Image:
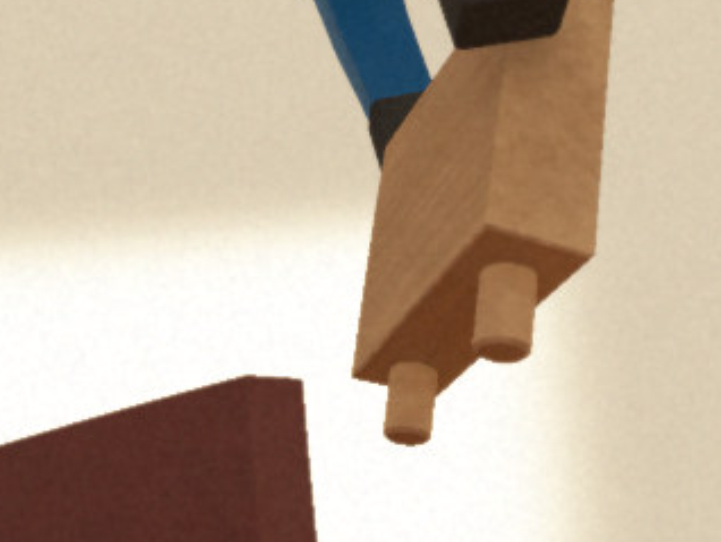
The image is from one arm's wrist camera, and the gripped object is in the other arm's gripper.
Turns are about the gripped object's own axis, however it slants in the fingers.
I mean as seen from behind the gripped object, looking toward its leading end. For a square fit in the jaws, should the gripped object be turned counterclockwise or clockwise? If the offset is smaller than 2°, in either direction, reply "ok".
Clockwise
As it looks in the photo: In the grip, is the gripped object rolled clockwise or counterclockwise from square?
Clockwise
